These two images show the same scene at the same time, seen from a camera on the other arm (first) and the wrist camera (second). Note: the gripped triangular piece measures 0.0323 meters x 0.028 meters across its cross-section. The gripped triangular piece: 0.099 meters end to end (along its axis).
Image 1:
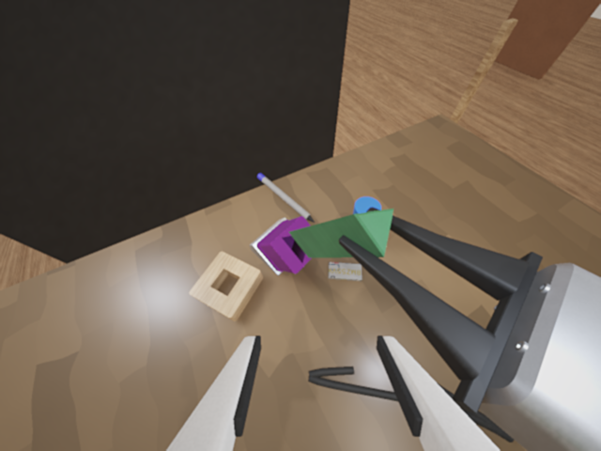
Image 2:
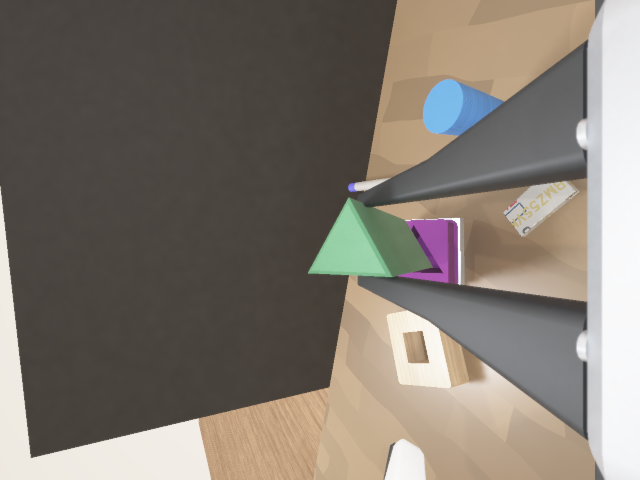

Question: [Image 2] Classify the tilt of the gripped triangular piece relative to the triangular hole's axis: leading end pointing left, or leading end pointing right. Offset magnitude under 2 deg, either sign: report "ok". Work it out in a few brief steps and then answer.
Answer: Leading end at (405, 250)
50 mm back along its center line: (383, 250)
If it were straight, that would be at (384, 253)
The difference has a component of 0.5 px left
At about 2.05 px/mm, that's 0.5 / 2.05 = 0.2 mm
Its rear end leans asin(0.2 / 50) = 0° that way
Answer: ok
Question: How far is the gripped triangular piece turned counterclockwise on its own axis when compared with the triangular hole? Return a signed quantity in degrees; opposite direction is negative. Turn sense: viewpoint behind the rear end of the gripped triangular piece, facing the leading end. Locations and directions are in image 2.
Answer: -1
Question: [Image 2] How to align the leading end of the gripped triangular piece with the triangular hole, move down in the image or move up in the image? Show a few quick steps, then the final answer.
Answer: Leading end at (405, 250), triangular hole at (414, 256)
Gap along the axis ≈ 11.6 mm
Pushed straight in, it lands at (409, 250)
Its miss has a component of 6.2 px up in the image
Scale that way ≈ 1.58 px/mm
Offset = 6.2 / 1.58 = 3.9 mm
Answer: down
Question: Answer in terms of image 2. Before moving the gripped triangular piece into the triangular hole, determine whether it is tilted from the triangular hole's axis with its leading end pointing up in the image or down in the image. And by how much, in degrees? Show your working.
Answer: Leading end at (405, 250)
50 mm back along its center line: (383, 250)
If it were straight, that would be at (384, 253)
The difference has a component of 3.8 px up in the image
At about 2.09 px/mm, that's 3.8 / 2.09 = 1.8 mm
Its rear end leans asin(1.8 / 50) = 2° that way, so its leading end points down in the image
Answer: 2 deg down
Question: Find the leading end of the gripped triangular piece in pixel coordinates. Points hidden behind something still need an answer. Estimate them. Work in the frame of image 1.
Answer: (304, 239)
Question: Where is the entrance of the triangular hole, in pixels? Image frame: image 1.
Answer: (298, 244)
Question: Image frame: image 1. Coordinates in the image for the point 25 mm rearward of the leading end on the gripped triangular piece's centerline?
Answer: (317, 236)
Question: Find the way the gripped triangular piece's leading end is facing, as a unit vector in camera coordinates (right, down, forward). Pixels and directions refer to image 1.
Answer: [-0.43, 0.13, 0.89]
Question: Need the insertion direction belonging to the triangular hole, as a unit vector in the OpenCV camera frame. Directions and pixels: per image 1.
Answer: [-0.41, 0.10, 0.91]
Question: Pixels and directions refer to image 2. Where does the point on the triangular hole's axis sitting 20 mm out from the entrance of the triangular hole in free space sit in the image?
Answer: (407, 258)
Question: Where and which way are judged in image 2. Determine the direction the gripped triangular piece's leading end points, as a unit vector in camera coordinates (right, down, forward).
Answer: [0.43, 0.03, 0.90]
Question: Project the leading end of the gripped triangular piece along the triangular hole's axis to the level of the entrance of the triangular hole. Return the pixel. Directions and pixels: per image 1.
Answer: (299, 239)
